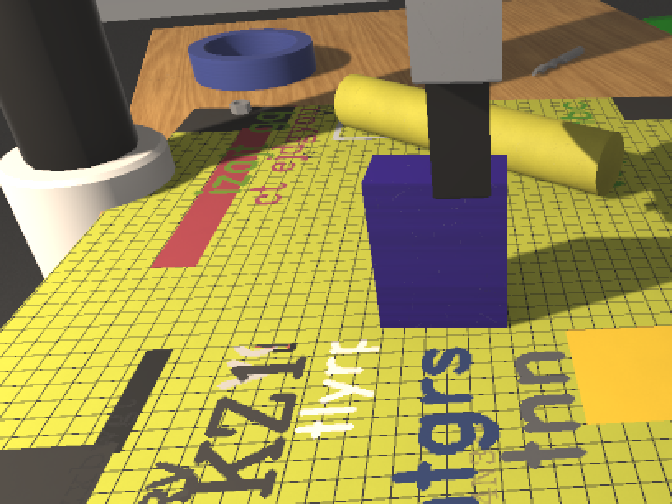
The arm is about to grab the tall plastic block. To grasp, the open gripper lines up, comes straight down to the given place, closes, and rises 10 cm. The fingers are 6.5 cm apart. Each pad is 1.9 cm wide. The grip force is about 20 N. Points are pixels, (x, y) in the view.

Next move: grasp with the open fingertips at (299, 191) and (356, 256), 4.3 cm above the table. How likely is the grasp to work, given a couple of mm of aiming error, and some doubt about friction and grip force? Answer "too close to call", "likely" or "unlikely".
unlikely
